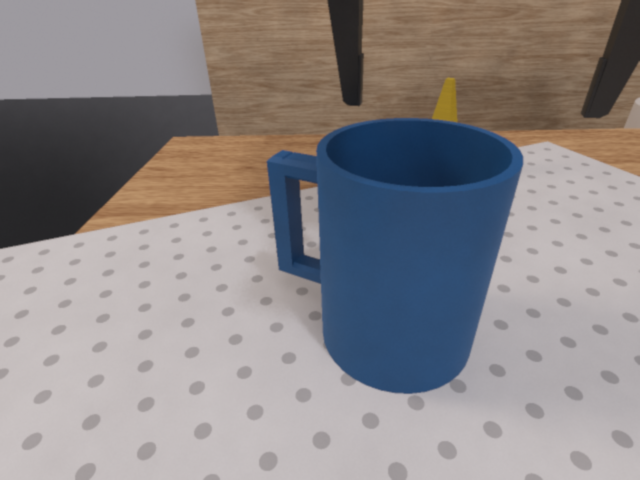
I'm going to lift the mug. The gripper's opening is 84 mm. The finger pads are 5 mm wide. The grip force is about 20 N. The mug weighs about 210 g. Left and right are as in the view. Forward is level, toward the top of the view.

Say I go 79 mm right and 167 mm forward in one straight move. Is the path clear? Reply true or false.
true
